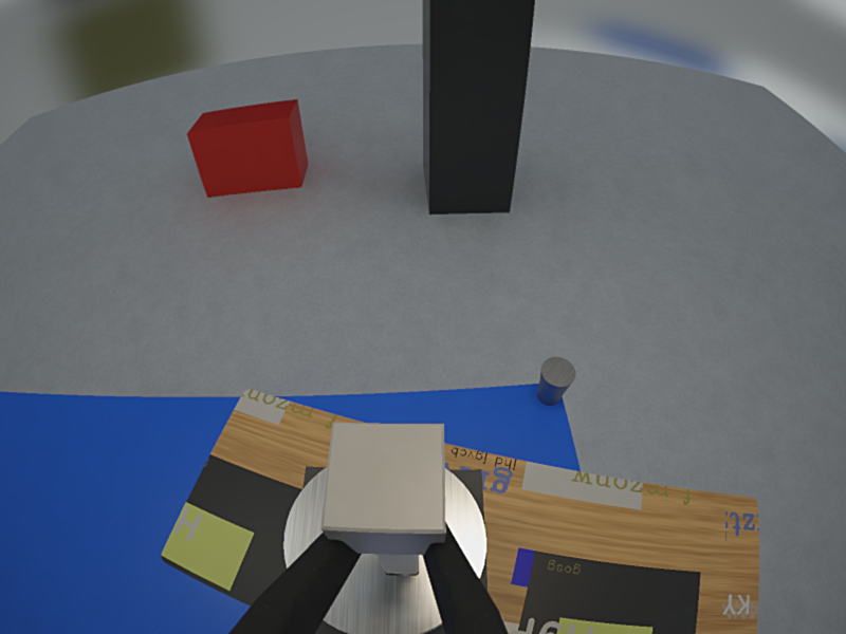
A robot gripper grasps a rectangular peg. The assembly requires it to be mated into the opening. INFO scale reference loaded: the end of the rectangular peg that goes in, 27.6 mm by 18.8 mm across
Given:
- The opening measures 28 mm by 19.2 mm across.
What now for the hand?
It's lined up and straight, so guide it straight in.
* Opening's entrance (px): (402, 552)
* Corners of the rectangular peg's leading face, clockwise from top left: (388, 529), (417, 530), (416, 572), (386, 571)
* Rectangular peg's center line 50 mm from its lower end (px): (397, 529)
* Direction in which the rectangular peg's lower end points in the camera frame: [0.00, 0.65, 0.76]
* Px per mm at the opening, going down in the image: 1.6
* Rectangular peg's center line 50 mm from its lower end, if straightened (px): (397, 529)
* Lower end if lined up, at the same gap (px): (402, 550)
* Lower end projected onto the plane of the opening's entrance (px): (402, 552)
